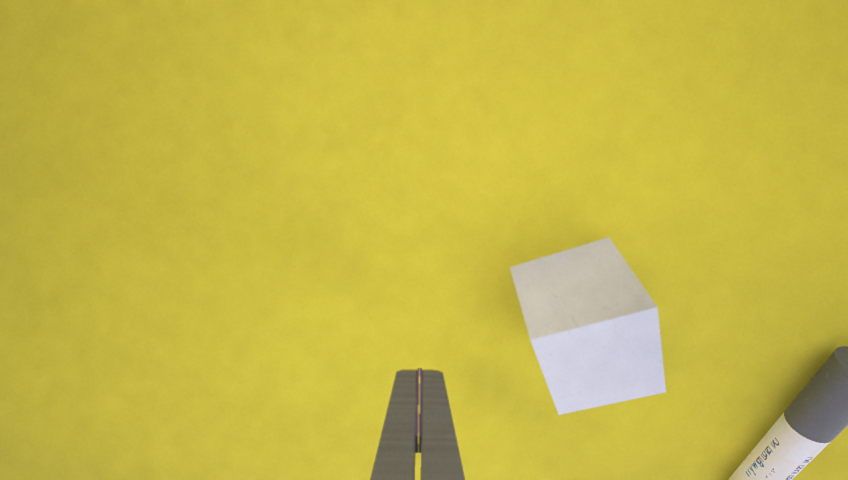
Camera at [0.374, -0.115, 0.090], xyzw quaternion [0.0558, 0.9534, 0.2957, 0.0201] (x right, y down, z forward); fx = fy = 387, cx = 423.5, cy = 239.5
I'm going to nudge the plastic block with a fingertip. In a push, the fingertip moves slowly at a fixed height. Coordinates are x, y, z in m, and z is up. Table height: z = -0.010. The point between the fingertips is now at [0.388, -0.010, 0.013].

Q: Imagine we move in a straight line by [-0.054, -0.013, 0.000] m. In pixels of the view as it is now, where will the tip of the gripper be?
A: [599, 336]

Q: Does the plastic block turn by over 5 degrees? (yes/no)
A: yes

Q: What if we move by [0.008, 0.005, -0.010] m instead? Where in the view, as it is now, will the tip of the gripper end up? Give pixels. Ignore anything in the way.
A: [399, 362]
